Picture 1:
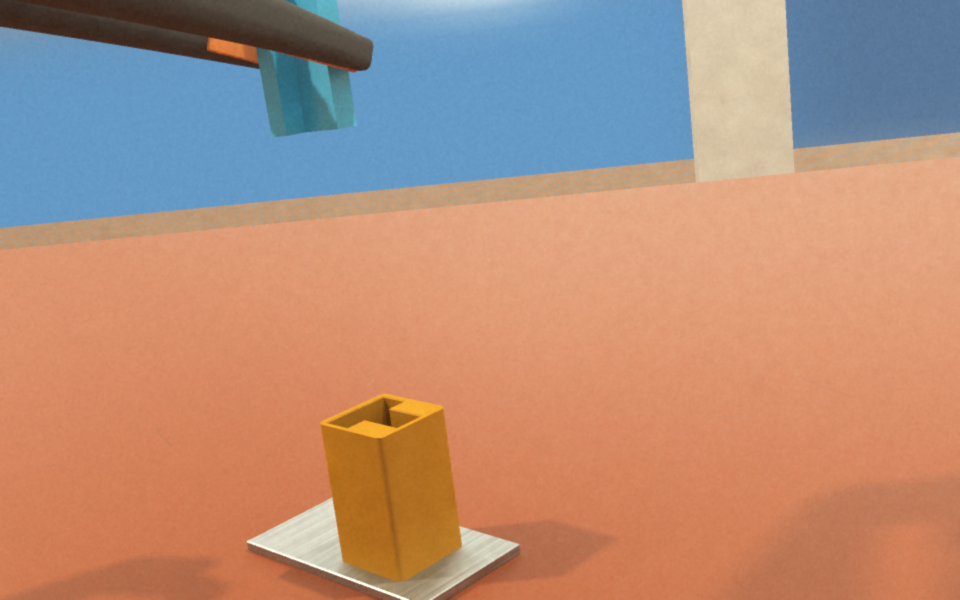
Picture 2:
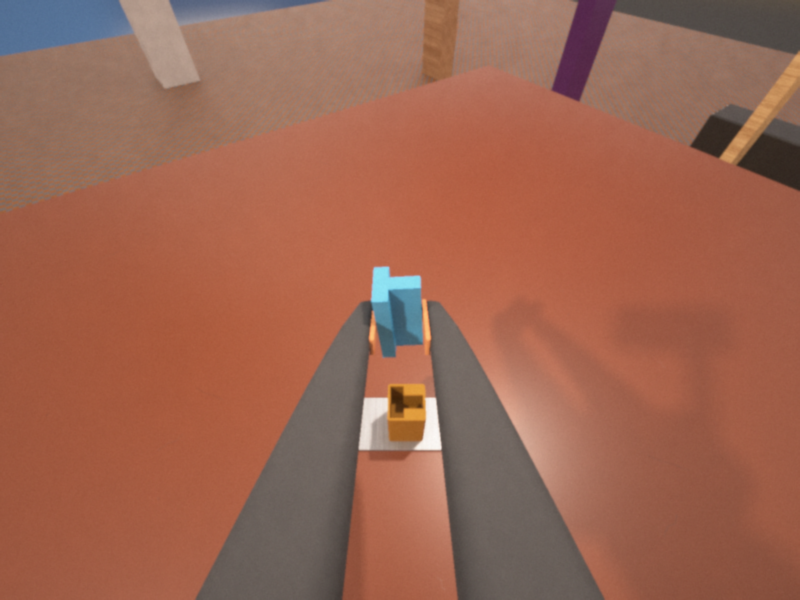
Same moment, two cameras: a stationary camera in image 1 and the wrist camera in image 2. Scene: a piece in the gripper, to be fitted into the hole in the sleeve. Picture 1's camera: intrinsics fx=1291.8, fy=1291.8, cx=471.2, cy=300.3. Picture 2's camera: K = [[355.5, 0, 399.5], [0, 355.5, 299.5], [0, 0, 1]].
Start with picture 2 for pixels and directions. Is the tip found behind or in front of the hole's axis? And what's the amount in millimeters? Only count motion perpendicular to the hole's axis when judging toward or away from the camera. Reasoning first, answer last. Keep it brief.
Picture 2: tip at (403, 340), hole at (406, 401)
Picture 1: tip at (323, 129), hole at (381, 415)
Let g be the gap along the axis, d the offset away from picture 2's camera, and s the offset to the right in picture 2
s ≈ -2.7 mm
In picture 2 it looks 27.5 mm out along the axis: 0.39 g + 0.92 d + 0.01 s = 27.5
In picture 1 it looks 72.5 mm out along the axis: 0.94 g + 0.21 d - 0.27 s = 72.5
Solving: g = 77.0 mm, d = -2.7 mm
So: In front, 2.7 mm
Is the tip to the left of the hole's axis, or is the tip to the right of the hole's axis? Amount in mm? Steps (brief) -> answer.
Tip at (403, 340), hole at (406, 401)
Gap along the axis ≈ 77.1 mm
Pushed straight in, it lands at (402, 405)
Its miss has a component of 4.3 px to the left
Scale that way ≈ 1.57 px/mm
Offset = 4.3 / 1.57 = 2.7 mm
So: Left, 2.7 mm
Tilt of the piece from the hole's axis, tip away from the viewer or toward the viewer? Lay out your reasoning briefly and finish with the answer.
If it were straight, the piece would be seen about 32° from end-on
It's seen about 35° from end-on
Its top leans 35 - 32 = 3° away from the viewer, so its tip points toward the viewer
So: Toward
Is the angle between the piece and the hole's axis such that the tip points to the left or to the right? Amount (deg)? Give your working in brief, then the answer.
Tip at (403, 340)
30 mm back along its center line: (398, 297)
If it were straight, that would be at (403, 299)
The difference has a component of 5.6 px to the left
At about 2.49 px/mm, that's 5.6 / 2.49 = 2.2 mm
Its top leans asin(2.2 / 30) = 4° that way, so its tip points to the right
So: Right, 4 deg
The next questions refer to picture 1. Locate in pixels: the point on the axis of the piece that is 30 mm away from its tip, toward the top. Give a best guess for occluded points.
(302, 8)
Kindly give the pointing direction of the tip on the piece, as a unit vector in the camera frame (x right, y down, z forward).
[0.15, 0.97, 0.19]
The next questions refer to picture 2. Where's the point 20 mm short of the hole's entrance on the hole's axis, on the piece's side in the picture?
(407, 388)
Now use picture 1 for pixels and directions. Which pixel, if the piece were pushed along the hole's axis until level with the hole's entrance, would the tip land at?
(367, 416)
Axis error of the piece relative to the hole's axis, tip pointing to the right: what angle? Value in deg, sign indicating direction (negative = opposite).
1
